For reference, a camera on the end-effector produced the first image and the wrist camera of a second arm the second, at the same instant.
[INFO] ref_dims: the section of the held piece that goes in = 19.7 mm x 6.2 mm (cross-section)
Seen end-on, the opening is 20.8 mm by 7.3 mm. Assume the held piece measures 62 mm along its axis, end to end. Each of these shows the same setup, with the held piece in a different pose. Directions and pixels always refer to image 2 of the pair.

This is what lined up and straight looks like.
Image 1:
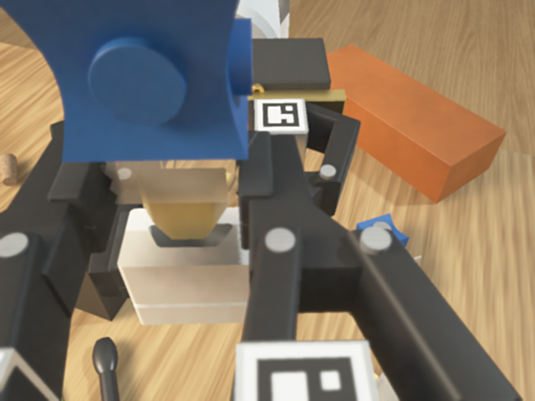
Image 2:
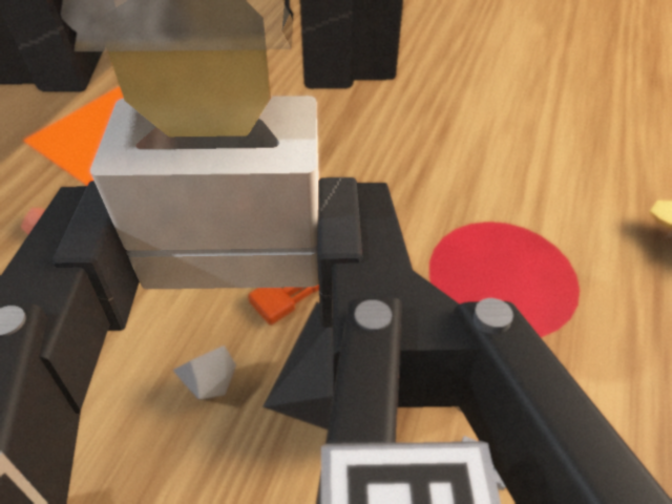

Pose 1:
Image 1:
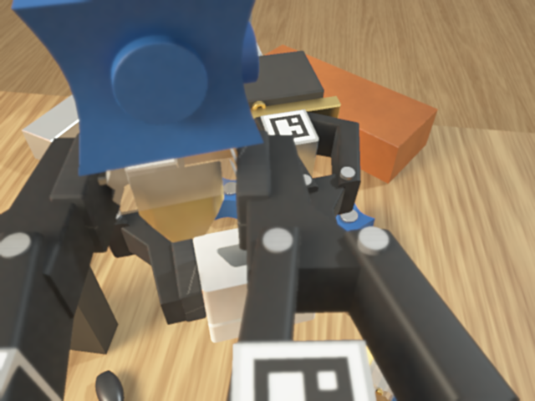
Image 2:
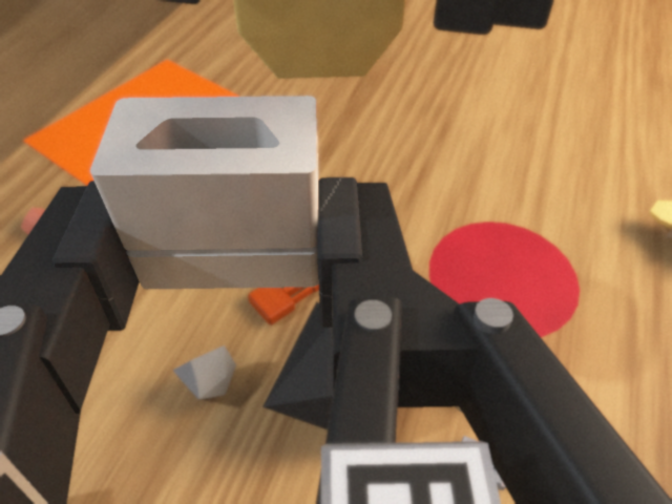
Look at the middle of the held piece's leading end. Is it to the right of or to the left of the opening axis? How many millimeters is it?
Right, 16.3 mm
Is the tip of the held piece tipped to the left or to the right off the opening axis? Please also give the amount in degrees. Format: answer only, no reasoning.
0.0°
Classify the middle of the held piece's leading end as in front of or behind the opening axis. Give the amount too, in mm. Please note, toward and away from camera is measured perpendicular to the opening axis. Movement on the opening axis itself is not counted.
In front, 3.4 mm
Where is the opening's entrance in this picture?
(210, 132)

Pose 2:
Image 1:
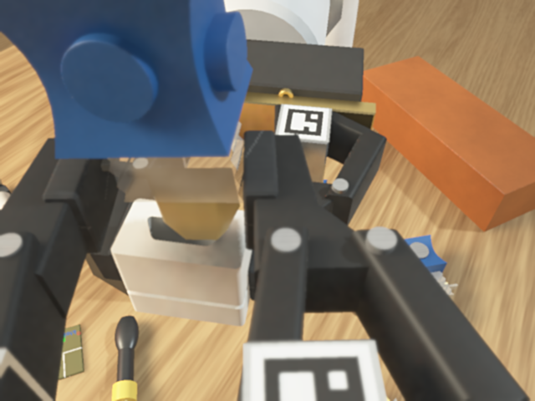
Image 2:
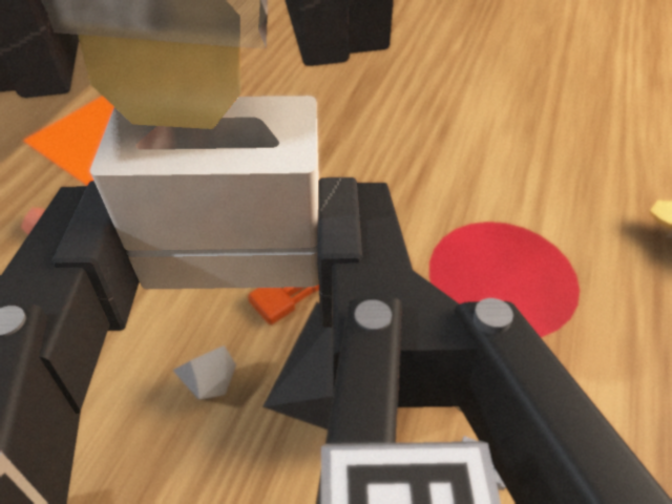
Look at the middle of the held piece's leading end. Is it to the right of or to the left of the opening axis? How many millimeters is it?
Left, 4.5 mm
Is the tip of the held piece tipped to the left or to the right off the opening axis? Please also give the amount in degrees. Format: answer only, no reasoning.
Left, 6.4°
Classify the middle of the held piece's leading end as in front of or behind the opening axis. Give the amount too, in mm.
Behind, 2.7 mm
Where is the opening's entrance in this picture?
(210, 132)

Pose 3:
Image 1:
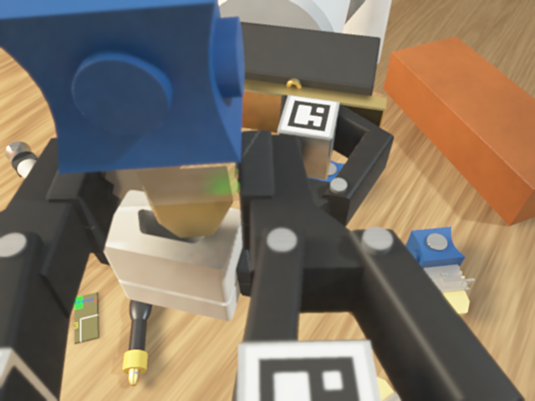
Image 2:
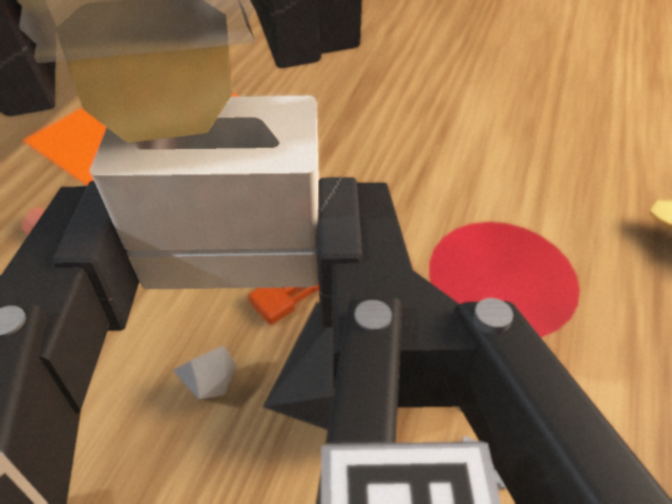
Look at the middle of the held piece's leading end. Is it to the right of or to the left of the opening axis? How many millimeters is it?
Left, 6.0 mm
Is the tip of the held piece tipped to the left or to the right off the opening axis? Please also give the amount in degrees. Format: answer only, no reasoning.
Left, 3.3°
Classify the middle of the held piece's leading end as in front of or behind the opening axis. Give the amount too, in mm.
Behind, 2.0 mm
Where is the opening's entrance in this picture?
(210, 132)

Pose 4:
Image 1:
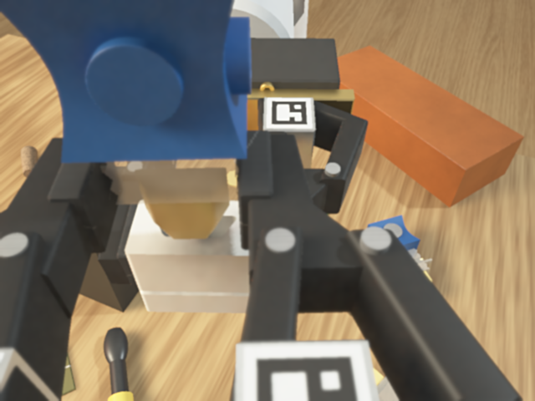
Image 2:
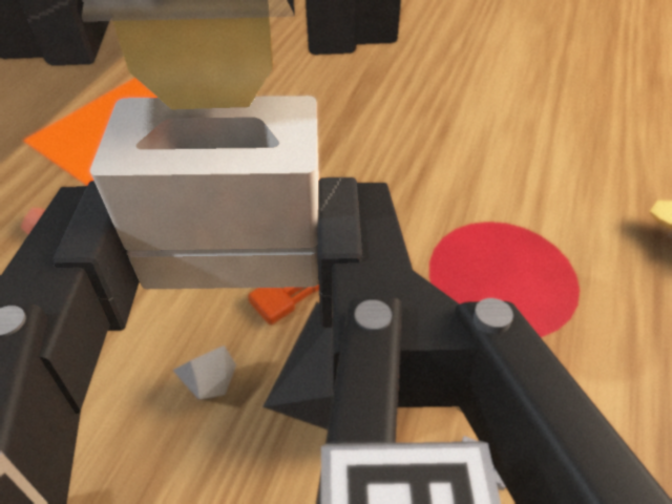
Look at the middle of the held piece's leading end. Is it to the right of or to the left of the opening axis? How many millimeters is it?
Right, 1.1 mm
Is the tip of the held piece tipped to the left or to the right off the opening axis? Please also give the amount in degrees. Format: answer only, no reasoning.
Left, 0.5°
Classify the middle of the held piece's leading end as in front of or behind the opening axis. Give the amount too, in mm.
Behind, 4.2 mm
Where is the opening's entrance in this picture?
(210, 132)

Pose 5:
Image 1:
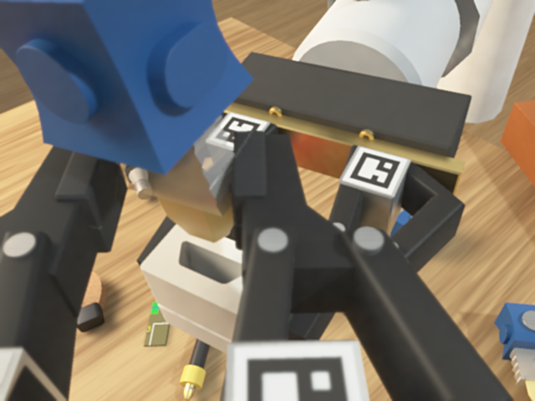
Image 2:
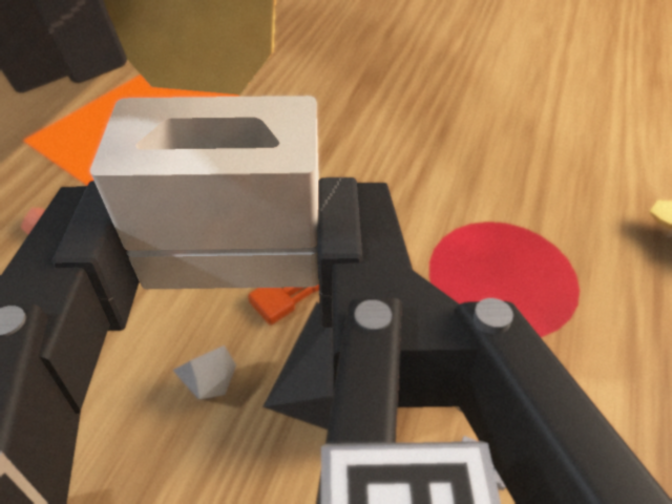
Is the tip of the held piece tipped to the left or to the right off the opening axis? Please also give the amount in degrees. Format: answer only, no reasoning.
Left, 7.1°
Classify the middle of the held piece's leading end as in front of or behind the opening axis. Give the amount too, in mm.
In front, 1.9 mm
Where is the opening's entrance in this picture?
(210, 132)
